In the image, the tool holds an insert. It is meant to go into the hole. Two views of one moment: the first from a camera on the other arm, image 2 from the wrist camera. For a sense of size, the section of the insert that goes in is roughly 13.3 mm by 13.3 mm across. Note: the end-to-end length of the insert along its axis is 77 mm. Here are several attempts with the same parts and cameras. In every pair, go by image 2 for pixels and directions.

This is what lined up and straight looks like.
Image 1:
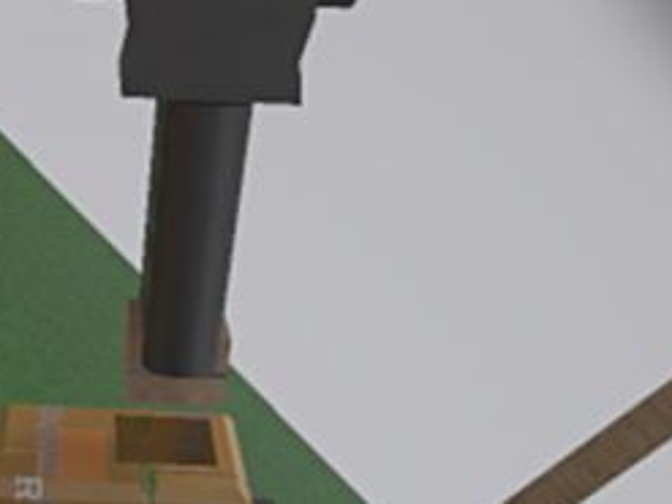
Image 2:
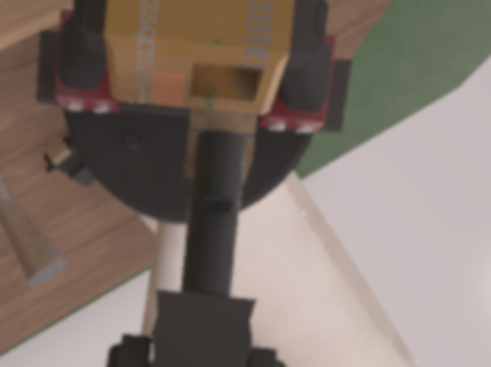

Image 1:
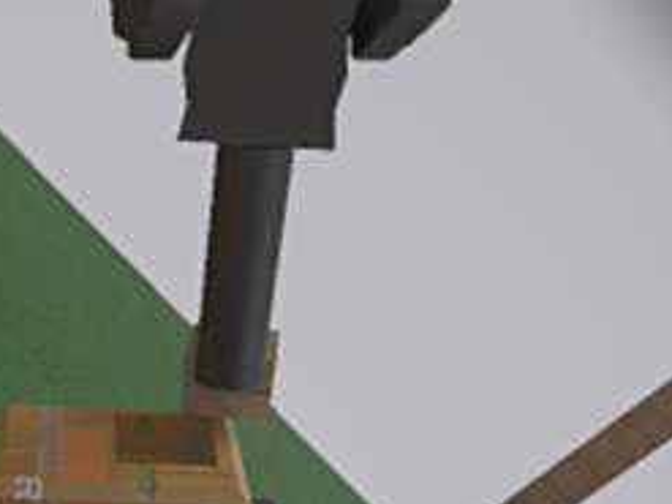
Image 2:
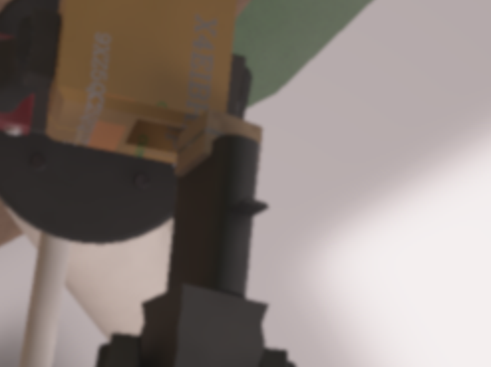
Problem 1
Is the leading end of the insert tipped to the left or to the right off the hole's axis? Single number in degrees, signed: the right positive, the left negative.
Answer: 0
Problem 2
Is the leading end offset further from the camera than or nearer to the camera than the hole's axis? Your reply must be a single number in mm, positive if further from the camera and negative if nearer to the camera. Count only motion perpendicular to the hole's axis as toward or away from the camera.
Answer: -9.1
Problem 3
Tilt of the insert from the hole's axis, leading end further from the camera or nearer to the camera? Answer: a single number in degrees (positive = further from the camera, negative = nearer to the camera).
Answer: 3
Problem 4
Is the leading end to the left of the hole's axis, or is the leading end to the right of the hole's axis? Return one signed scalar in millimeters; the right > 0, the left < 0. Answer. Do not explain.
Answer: 12.9

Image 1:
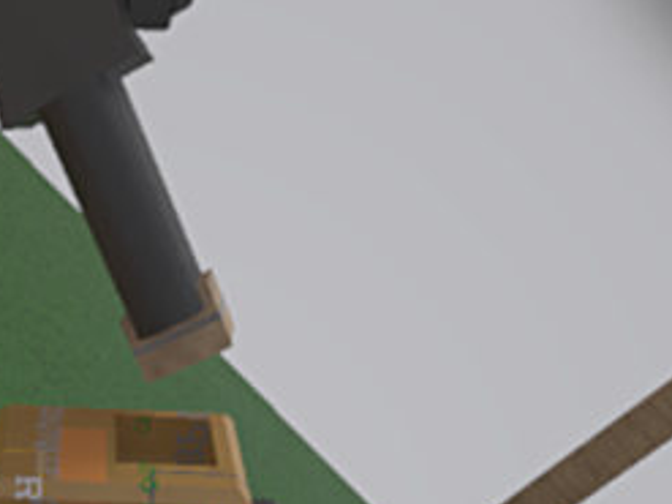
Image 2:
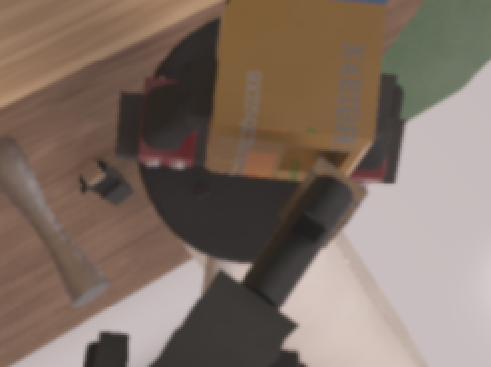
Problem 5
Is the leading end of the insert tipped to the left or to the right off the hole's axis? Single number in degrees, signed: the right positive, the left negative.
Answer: 25
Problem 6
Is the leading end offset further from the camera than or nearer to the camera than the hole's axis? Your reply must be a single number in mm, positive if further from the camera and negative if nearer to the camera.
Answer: -7.7
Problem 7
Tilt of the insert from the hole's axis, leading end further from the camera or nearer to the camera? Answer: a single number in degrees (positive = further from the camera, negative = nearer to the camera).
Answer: 22
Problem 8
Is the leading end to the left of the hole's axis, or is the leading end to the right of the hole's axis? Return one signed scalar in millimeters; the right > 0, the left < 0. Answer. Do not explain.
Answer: 5.3

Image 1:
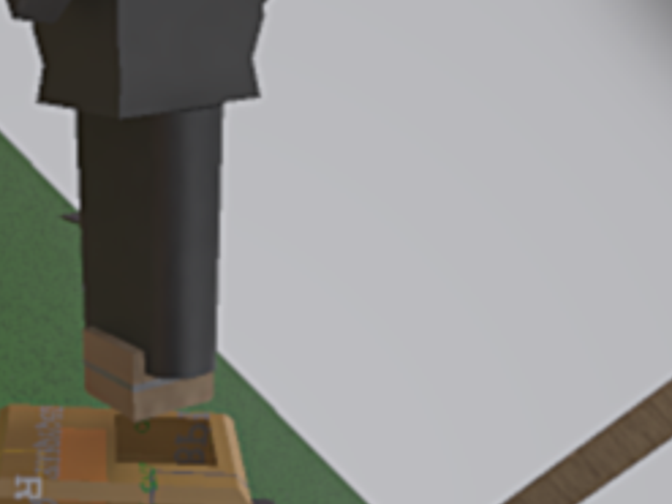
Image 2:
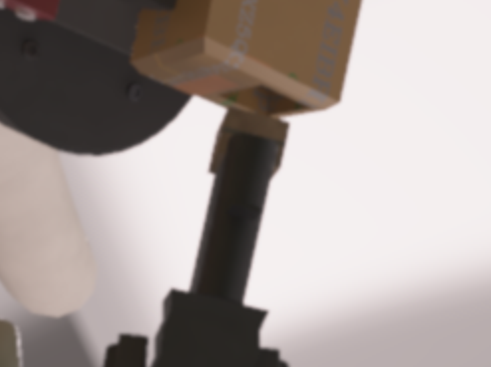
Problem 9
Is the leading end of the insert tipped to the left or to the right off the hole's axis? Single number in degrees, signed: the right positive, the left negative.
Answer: 1
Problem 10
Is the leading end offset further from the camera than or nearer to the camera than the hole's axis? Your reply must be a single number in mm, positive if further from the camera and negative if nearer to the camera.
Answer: -2.9
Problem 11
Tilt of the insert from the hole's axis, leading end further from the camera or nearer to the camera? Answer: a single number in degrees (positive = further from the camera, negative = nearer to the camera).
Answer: 7
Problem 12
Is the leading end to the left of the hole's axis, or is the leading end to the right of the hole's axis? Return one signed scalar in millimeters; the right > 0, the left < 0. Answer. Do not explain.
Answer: -1.4
